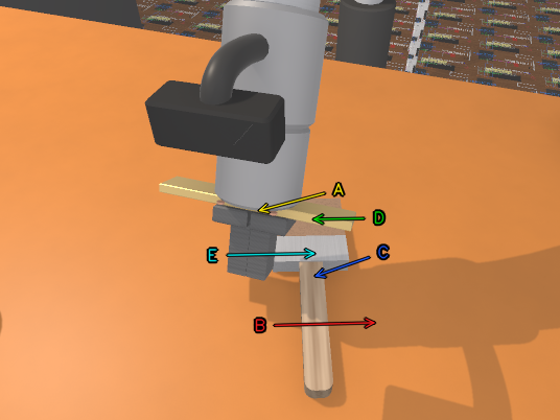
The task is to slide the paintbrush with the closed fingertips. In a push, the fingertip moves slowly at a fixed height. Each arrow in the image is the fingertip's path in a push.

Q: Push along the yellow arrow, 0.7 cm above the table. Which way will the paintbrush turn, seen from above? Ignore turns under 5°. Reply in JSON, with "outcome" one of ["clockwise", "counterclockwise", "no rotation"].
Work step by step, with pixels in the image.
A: The push goes from (324, 193) to (259, 210).
In the image, it goes mostly left.
The center of mass is at (310, 260).
The push's line passes above the center of mass.
Pushing left, above the center of mass, turns it counterclockwise.
Answer: {"outcome": "counterclockwise"}
